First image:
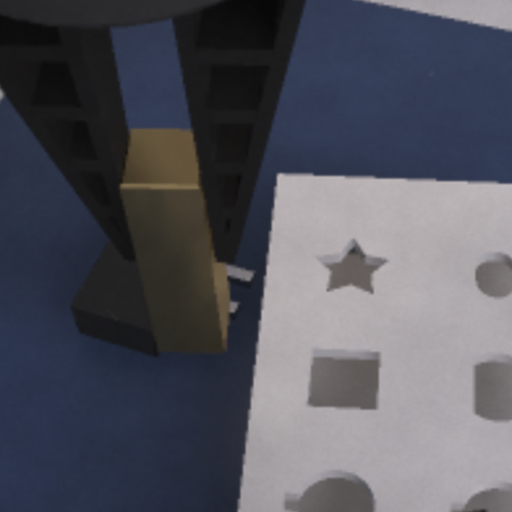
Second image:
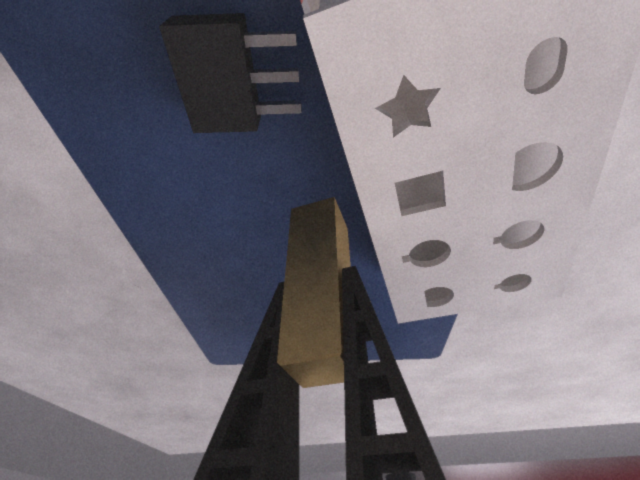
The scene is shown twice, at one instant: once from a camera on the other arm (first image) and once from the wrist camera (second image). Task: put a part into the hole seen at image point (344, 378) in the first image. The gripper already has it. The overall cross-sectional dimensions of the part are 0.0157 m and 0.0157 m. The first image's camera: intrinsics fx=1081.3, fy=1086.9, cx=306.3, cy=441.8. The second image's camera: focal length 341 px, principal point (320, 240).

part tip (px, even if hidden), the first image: (195, 327)
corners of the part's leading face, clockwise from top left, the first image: (168, 301), (228, 303), (222, 353), (161, 351)
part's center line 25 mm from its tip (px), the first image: (183, 259)
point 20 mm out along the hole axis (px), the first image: (345, 329)
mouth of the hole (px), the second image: (421, 194)
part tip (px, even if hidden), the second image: (320, 217)
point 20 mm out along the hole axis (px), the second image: (433, 233)
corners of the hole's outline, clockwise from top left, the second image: (394, 182), (443, 170), (446, 206), (401, 216)
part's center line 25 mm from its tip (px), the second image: (320, 272)
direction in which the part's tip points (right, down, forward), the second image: [0.00, -0.72, 0.70]
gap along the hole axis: 7.7 mm
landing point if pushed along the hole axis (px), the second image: (320, 204)
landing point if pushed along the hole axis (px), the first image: (198, 345)
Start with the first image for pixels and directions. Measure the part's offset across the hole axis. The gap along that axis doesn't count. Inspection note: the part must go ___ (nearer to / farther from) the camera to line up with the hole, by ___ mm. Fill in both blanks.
Nearer to, 13.0 mm
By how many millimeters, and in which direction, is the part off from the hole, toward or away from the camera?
13.0 mm away from the camera
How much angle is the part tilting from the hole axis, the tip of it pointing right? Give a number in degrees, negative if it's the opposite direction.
0
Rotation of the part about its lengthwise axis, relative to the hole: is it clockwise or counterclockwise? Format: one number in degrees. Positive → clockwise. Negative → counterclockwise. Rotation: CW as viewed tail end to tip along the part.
-1
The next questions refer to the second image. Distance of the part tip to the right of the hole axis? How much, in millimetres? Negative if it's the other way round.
-36.8
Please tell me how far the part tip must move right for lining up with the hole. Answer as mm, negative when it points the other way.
+36.8
